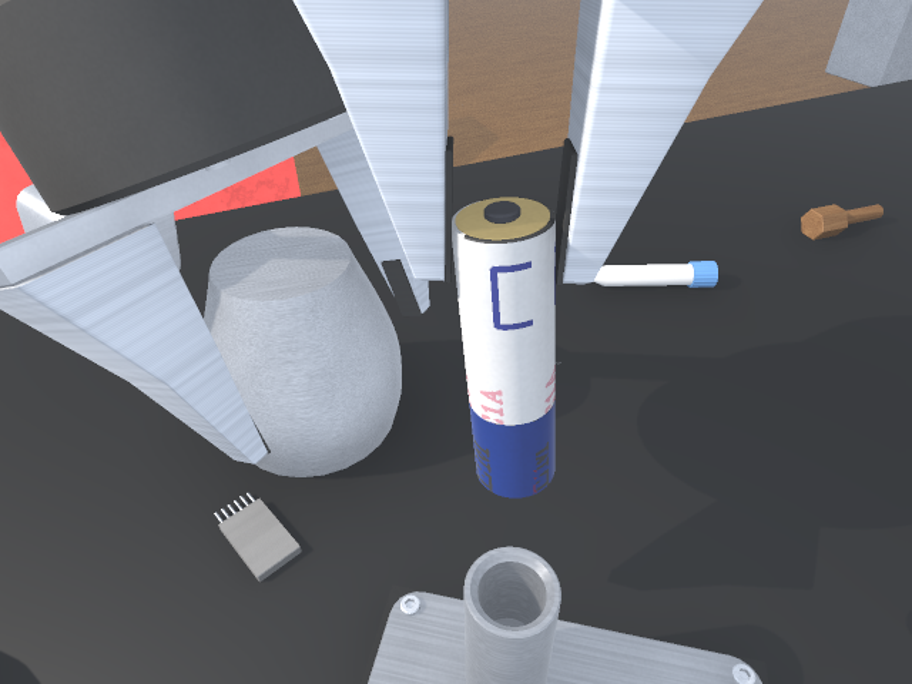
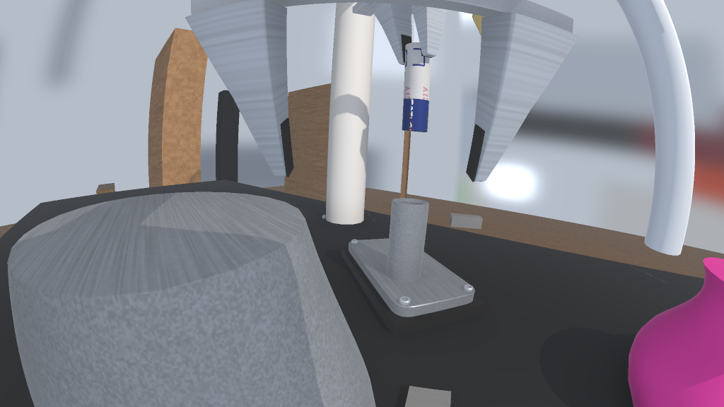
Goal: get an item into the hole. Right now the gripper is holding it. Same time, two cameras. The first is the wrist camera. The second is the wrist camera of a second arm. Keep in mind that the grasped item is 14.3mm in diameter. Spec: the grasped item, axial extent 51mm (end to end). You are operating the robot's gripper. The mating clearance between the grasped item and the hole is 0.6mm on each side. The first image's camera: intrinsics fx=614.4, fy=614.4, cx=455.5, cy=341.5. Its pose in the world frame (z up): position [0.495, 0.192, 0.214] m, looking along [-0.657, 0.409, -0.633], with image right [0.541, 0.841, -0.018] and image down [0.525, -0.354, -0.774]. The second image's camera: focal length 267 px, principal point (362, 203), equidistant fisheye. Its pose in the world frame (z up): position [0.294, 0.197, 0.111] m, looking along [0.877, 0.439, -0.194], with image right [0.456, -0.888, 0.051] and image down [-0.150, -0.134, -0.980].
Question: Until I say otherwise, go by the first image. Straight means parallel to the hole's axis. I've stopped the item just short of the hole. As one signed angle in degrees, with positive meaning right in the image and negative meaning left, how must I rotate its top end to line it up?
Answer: 5°

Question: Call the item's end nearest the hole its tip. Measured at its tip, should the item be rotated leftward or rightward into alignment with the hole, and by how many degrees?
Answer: Leftward, 5°
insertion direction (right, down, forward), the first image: [0.02, 0.77, 0.63]

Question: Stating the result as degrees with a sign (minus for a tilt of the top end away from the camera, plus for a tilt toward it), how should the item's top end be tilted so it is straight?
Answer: +3°

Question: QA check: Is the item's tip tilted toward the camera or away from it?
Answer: The tip is tilted 3° toward the camera.
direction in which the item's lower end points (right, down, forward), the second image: [-0.04, 0.96, 0.28]
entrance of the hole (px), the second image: (410, 201)
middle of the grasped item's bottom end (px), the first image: (515, 468)
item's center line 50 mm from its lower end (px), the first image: (502, 216)

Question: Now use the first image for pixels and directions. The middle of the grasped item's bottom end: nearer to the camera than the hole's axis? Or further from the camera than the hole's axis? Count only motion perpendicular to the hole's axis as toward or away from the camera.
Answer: further

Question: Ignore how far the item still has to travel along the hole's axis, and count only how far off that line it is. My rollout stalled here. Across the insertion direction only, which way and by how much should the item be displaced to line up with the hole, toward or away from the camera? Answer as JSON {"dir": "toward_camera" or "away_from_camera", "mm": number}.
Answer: {"dir": "toward_camera", "mm": 1.3}
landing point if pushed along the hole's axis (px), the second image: (409, 201)
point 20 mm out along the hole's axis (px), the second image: (413, 166)
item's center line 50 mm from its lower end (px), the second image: (418, 45)
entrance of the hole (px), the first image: (512, 588)
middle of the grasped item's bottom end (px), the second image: (414, 131)
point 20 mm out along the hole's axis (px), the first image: (516, 537)

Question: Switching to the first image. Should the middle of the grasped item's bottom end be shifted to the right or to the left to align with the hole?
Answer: right

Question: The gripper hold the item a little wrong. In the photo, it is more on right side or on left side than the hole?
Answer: Left side
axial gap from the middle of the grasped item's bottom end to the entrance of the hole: 39.8 mm
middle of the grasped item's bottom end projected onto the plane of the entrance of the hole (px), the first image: (507, 582)
